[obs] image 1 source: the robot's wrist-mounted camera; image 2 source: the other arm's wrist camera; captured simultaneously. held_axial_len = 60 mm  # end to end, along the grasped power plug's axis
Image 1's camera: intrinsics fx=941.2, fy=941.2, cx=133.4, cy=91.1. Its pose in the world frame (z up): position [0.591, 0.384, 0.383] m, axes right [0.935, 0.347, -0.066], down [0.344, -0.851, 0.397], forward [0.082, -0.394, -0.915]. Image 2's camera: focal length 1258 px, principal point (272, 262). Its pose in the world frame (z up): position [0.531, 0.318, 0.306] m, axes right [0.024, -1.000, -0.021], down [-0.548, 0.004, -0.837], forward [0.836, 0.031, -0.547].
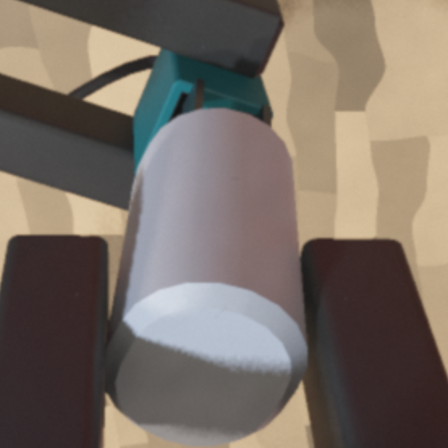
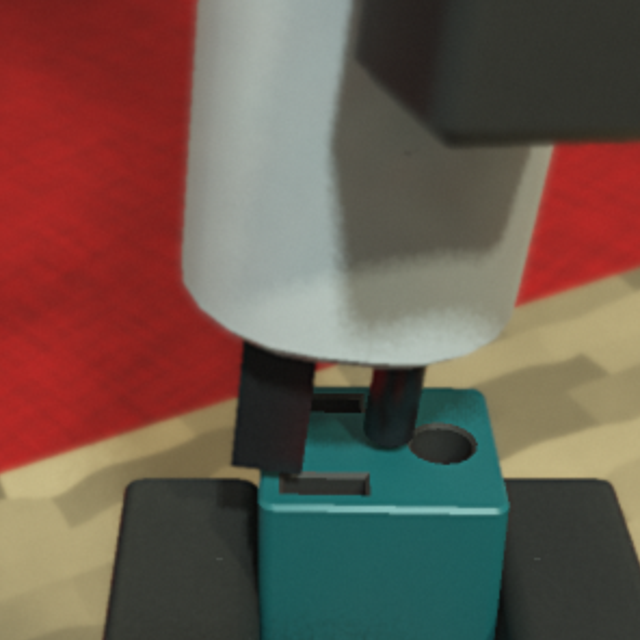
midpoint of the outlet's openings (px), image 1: (203, 146)
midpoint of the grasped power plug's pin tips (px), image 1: (215, 127)
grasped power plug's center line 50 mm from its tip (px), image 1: (204, 322)
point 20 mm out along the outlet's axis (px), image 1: (213, 206)
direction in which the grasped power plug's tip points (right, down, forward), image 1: [0.10, -0.49, 0.87]
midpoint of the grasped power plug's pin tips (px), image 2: (324, 427)
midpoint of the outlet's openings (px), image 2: (378, 442)
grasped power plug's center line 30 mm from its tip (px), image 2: (367, 141)
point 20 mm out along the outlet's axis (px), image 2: (388, 251)
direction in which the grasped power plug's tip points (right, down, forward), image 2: [-0.09, 0.83, 0.55]
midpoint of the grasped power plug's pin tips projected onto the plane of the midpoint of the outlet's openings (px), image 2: (324, 441)
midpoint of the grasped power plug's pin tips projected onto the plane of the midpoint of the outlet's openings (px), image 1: (214, 123)
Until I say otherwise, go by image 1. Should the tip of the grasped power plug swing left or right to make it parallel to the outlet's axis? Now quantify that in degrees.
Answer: left, 7°
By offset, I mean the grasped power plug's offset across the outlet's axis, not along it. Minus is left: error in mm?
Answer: 2.6 mm
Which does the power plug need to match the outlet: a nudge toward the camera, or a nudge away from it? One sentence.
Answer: It needs a nudge away from the camera.
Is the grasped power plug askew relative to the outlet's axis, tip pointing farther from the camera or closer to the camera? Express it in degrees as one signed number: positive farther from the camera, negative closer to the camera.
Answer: -2
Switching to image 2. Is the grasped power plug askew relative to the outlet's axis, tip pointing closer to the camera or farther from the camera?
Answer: farther
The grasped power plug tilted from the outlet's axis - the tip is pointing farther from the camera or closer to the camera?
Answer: farther
